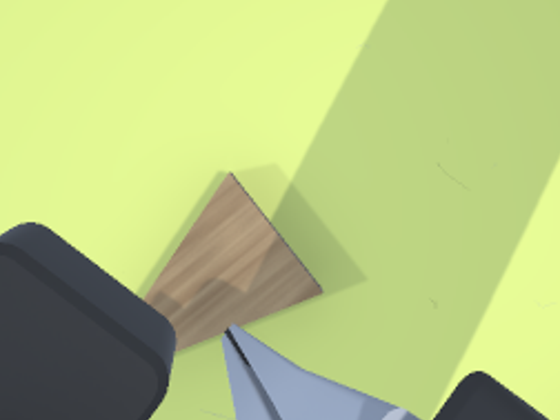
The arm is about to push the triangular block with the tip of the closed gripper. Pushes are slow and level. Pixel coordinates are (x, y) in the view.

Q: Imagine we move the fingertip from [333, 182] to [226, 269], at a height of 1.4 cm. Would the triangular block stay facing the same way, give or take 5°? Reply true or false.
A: true
